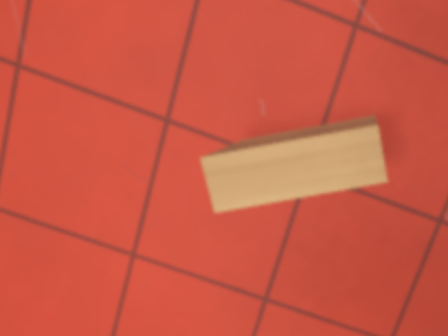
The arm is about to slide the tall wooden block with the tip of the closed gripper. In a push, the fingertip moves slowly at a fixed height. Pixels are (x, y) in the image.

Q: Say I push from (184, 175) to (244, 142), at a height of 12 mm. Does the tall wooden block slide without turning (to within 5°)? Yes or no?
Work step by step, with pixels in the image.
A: In the image, it goes mostly right.
The center of mass is at (305, 157). Projected to the push's height, it's at (310, 151).
The push's line passes above the center of mass.
Pushing right, above the center of mass, turns it clockwise.
Answer: No
